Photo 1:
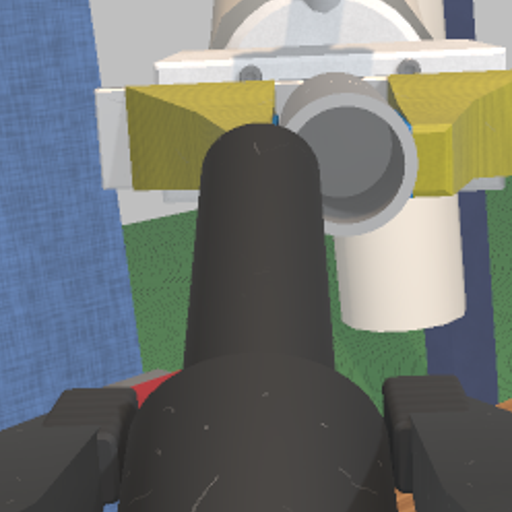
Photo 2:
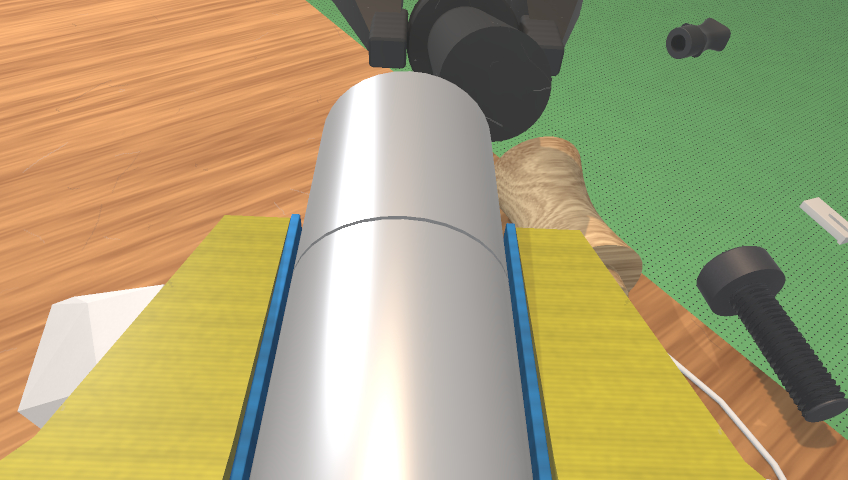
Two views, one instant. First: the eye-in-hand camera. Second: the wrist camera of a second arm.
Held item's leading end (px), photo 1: [260, 176]
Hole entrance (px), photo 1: [346, 166]
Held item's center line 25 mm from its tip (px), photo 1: [259, 279]
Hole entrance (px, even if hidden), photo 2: [406, 147]
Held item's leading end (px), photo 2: [494, 86]
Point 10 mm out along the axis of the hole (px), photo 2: [408, 105]
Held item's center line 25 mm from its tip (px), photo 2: [477, 63]
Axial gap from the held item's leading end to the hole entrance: 14 mm
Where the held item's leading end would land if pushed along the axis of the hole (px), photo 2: [503, 144]
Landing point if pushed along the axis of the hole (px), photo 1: [263, 161]
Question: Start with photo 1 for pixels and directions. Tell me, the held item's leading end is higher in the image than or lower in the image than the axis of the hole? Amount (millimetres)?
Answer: 1 mm higher
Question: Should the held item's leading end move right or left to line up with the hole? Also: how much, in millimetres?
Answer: 13 mm right
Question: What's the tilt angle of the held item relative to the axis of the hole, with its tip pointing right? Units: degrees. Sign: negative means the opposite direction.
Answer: -1
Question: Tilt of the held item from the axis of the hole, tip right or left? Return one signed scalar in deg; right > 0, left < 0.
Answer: -1
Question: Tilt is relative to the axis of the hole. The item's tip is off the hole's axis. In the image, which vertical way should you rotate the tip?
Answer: Down
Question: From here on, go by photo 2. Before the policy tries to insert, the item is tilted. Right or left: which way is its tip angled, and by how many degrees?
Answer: Right, 3 degrees
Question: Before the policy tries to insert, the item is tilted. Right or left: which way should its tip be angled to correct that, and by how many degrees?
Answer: Left, 3 degrees
